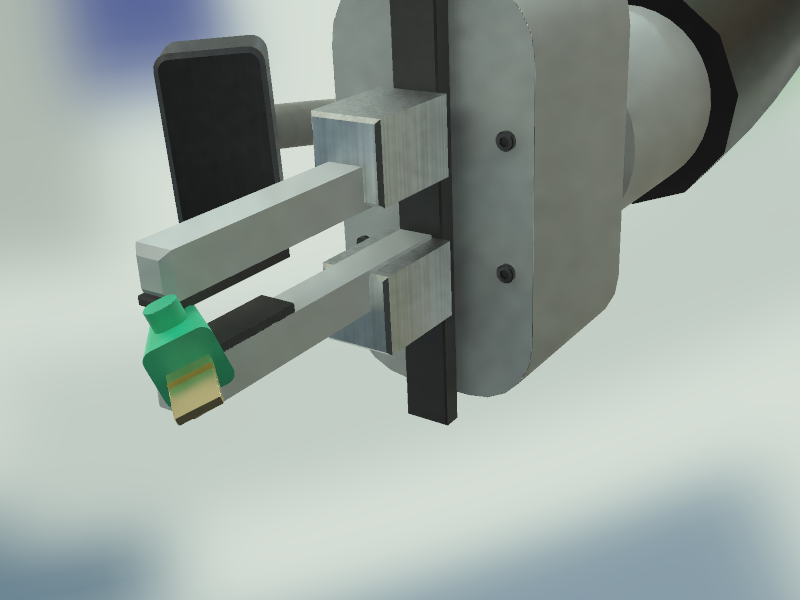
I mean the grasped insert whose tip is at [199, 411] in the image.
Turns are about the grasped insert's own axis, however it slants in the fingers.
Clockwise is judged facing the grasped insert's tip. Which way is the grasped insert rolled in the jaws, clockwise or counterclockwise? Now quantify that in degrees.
20° counterclockwise
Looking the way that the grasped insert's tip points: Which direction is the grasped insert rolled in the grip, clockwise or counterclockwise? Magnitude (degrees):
20° clockwise
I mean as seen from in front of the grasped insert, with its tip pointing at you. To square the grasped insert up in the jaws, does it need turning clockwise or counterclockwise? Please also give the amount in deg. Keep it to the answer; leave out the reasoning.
20° clockwise
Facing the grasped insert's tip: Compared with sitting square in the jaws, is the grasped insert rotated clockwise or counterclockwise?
counterclockwise
